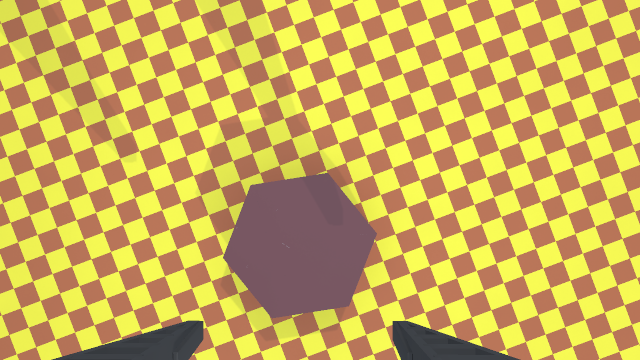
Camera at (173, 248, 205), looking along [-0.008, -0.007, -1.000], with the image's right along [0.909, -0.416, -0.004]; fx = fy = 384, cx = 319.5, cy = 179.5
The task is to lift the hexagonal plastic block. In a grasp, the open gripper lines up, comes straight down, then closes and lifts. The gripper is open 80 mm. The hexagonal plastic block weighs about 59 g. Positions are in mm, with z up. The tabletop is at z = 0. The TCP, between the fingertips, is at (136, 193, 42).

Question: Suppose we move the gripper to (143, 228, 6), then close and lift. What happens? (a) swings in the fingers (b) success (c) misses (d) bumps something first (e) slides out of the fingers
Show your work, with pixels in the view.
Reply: Open fingertips: (207, 235) and (362, 235)
Their height above the table: 6 mm
Way in: a finger hits the hexagonal plastic block at (365, 231).
Answer: d
